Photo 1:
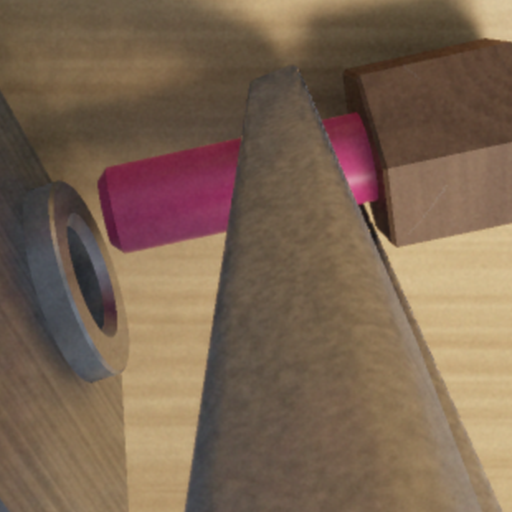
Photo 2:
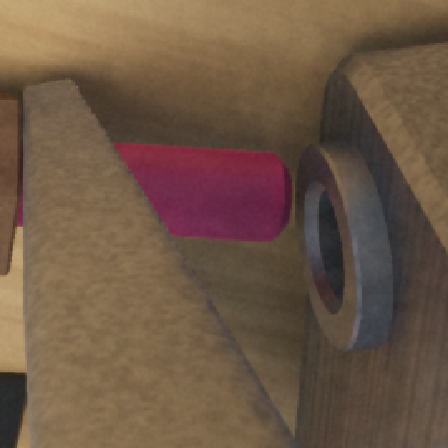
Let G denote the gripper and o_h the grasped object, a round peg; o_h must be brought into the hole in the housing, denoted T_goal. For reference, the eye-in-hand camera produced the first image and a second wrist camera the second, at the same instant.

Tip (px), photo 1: [104, 212]
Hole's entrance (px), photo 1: [92, 274]
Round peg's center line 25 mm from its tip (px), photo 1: [300, 170]
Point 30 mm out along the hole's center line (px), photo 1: [332, 196]
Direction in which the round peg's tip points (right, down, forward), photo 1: [-0.97, 0.22, 0.08]
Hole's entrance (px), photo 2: [323, 246]
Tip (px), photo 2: [281, 198]
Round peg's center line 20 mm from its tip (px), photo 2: [118, 188]
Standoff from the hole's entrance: 2 mm
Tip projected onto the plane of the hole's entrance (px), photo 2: [299, 196]
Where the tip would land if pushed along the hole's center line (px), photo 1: [89, 217]

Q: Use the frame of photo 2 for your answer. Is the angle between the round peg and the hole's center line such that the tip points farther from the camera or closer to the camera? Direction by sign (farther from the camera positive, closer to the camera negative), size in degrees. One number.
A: 5

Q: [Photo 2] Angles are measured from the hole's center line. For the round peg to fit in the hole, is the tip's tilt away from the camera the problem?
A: Yes

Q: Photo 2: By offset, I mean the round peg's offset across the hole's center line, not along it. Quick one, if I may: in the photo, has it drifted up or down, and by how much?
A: Up, 6 mm

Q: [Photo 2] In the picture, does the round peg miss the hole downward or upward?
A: It misses upward in the picture.

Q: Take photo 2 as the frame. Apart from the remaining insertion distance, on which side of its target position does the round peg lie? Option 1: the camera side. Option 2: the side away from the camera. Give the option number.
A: 2
